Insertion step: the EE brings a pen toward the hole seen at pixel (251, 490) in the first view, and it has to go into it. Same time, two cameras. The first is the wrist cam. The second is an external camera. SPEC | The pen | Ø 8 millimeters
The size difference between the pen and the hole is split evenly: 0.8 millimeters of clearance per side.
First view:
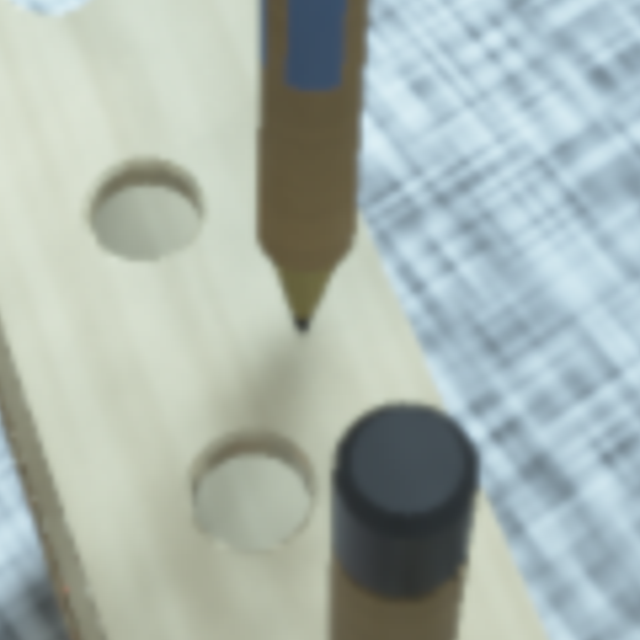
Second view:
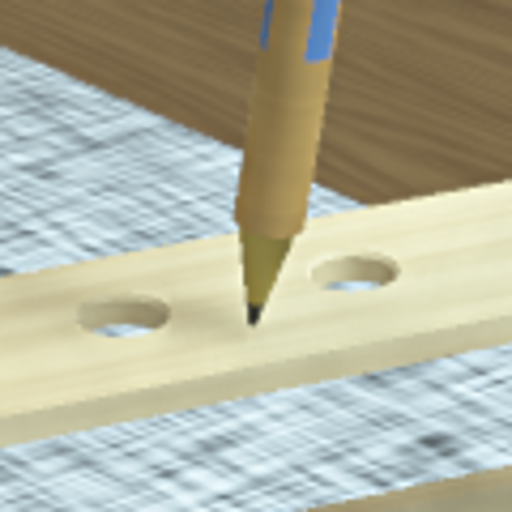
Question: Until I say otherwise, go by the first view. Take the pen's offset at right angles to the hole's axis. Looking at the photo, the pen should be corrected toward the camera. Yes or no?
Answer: Yes
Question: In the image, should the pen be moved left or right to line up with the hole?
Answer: Left
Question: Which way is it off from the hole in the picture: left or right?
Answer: Right
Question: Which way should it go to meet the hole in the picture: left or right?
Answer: Left
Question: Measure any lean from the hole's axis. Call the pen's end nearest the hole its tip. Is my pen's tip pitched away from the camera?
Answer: No.
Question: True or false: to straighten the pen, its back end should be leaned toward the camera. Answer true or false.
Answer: true
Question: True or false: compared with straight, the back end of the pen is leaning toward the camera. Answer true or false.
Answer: false
